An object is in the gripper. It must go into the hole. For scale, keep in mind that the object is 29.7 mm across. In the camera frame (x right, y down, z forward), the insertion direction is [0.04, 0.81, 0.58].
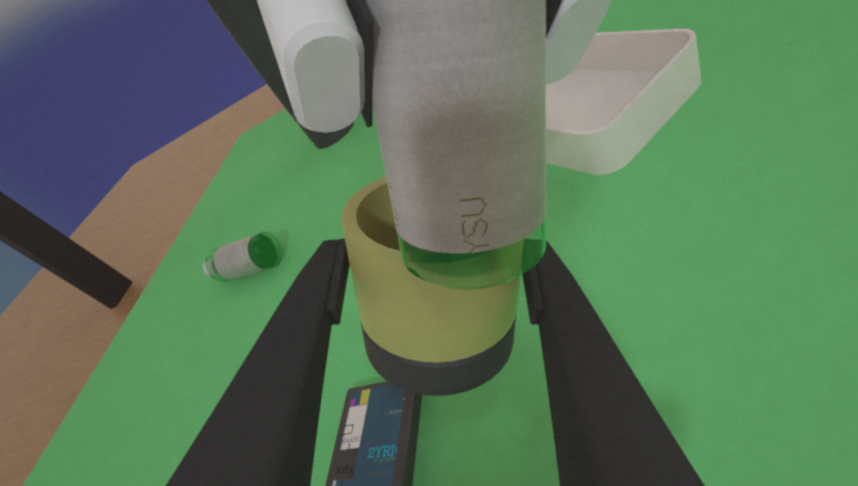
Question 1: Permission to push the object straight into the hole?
No. Tilt the object's tail end 5° right and 5° closer to the camera, pivoting on its leading end. Shift the object 8.9 mm left and 22.2 mm farther from the camera. Then slide it straight in.
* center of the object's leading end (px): [473, 253]
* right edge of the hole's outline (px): [510, 206]
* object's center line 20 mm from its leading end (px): [464, 162]
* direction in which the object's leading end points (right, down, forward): [0.12, 0.86, 0.50]
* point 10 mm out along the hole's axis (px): [431, 171]
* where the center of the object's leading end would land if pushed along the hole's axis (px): [472, 260]
